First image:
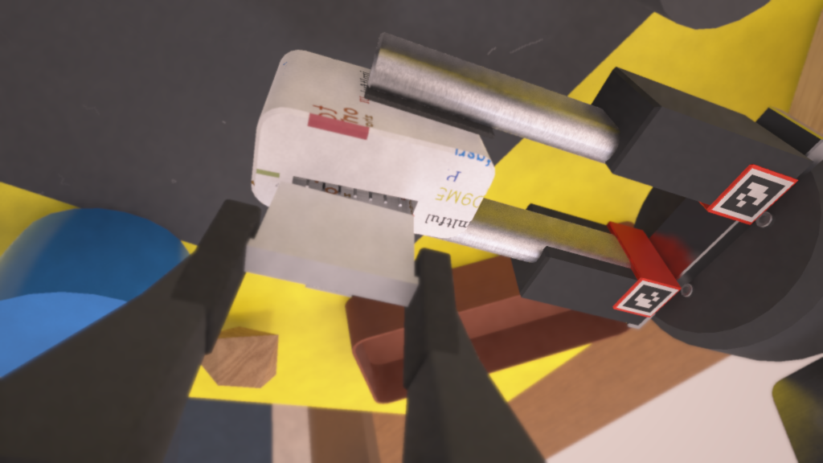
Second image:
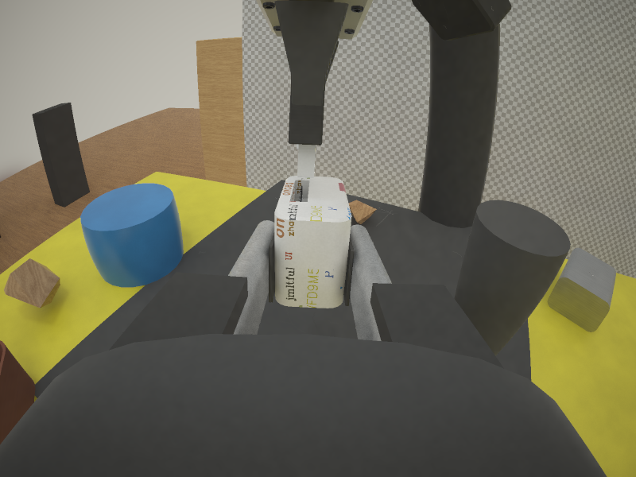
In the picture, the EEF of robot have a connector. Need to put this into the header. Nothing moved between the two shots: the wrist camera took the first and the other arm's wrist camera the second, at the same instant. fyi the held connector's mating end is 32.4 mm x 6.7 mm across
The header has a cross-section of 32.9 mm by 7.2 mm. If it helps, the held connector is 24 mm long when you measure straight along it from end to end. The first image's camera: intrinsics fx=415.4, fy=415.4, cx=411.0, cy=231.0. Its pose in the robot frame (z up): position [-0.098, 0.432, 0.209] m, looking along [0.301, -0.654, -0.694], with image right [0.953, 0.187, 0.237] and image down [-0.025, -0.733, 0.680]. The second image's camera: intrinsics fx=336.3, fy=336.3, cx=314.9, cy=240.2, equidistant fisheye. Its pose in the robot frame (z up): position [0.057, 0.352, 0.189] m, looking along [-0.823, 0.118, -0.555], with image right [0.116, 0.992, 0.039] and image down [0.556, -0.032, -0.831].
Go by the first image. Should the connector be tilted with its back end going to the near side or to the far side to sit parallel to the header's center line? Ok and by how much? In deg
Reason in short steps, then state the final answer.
If it were straight, the connector would be seen about 38° from end-on
It's seen about 37° from end-on
Its back end leans 38 - 37 = 1° to the near side, so its leading end points to the far side
=> Far side, 1°
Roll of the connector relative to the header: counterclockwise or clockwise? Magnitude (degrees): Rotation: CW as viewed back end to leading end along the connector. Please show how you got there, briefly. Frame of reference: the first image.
Across its leading end, its midline runs from (279, 191) to (409, 224)
Matched to the header, that would run from (279, 191) to (409, 224)
So it's rolled about 0°
=> 0°
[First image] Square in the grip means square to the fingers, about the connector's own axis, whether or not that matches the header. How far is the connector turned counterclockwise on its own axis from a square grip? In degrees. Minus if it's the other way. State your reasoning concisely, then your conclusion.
Across its leading end, its midline runs from (279, 191) to (409, 224)
Square in the fingers, that would run from (279, 191) to (409, 224)
So it's rolled about 0°
=> 0
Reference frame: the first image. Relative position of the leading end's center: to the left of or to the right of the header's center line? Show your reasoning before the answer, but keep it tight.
Leading end at (346, 208), header at (355, 199)
Gap along the axis ≈ 7.5 mm
Pushed straight in, it lands at (346, 190)
Its miss has a component of 8.3 px left
Scale that way ≈ 3.88 px/mm
Offset = 8.3 / 3.88 = 2.1 mm
=> Left
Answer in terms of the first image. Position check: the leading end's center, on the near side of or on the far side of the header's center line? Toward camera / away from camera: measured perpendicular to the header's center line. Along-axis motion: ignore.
Near side
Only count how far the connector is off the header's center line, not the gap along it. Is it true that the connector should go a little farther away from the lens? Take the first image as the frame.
Yes
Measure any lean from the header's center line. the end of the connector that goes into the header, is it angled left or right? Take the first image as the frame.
right
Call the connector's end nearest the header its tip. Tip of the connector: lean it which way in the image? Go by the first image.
Left
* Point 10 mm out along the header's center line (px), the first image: (355, 224)
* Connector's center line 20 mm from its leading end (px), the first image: (335, 265)
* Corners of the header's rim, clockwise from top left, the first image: (293, 175), (418, 201), (410, 221), (289, 198)
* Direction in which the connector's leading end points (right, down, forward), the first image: [0.00, -0.63, 0.77]
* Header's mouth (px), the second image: (300, 189)
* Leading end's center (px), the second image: (306, 172)
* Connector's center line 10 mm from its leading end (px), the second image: (307, 150)
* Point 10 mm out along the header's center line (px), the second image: (301, 168)
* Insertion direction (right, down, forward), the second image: [-0.05, 0.90, 0.43]
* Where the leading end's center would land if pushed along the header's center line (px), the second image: (306, 188)
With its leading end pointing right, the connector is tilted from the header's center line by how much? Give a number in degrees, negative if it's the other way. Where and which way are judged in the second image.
0
